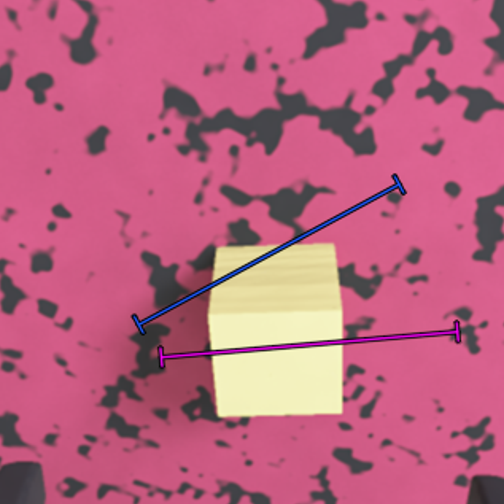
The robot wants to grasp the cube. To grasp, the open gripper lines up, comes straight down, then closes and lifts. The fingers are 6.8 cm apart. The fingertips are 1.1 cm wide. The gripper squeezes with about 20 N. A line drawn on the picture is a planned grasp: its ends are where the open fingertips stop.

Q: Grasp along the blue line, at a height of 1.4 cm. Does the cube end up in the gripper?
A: No
